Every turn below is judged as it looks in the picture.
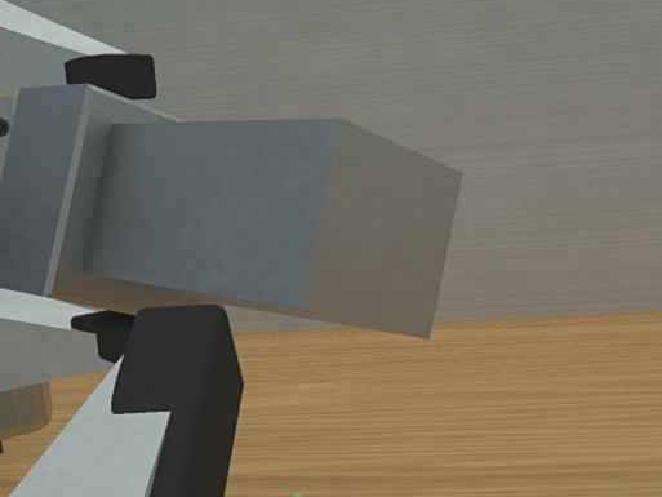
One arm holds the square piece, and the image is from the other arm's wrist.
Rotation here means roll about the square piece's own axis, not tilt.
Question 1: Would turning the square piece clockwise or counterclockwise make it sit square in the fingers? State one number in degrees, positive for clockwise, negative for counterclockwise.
-20
